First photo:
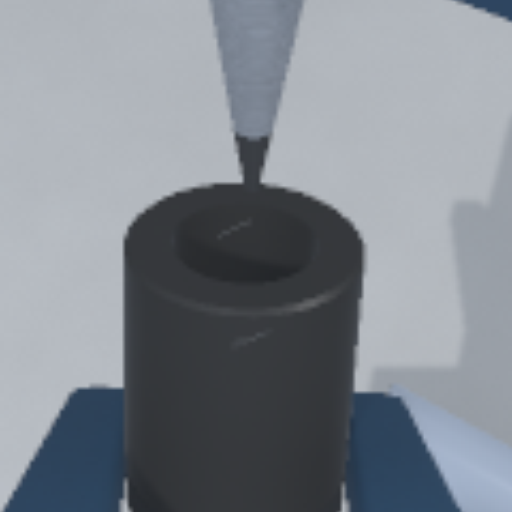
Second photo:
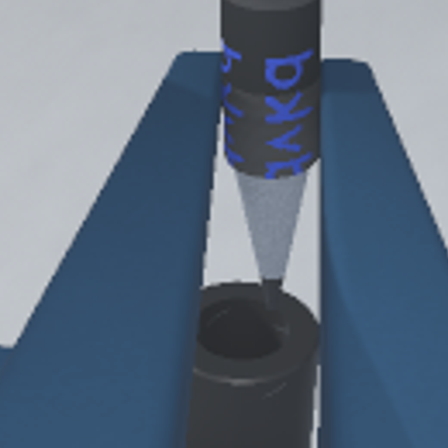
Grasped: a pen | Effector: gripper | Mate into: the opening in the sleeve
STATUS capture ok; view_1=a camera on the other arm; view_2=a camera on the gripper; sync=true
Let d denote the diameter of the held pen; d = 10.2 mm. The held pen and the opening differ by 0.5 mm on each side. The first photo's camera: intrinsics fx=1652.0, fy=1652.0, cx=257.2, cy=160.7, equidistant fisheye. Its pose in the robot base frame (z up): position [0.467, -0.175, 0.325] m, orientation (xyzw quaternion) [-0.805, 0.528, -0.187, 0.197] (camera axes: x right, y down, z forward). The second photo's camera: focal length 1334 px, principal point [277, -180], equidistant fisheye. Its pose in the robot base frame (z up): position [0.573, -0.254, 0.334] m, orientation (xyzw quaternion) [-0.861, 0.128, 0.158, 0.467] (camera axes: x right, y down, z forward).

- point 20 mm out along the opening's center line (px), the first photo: [254, 0]
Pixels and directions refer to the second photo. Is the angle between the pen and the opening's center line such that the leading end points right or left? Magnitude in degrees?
right, 2.2°
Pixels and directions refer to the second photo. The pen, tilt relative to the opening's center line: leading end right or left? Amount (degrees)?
right, 2.2°
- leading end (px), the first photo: [251, 188]
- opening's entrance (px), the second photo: [241, 328]
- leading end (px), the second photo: [272, 307]
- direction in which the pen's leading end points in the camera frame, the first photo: [-0.03, 0.85, 0.53]
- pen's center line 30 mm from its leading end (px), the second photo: [271, 88]
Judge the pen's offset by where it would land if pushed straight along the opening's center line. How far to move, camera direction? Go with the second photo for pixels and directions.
1 mm toward the camera.
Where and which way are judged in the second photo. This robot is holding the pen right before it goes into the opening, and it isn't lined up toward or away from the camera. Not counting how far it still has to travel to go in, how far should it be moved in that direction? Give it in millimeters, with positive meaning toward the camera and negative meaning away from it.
+1 mm
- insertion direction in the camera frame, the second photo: [-0.04, 0.94, 0.33]
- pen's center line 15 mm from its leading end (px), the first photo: [256, 14]
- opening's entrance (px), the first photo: [244, 242]
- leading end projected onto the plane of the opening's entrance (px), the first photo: [250, 216]
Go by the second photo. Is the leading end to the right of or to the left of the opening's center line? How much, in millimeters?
right, 4 mm
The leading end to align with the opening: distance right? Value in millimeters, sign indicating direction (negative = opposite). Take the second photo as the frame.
-4
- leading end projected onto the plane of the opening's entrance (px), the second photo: [271, 323]
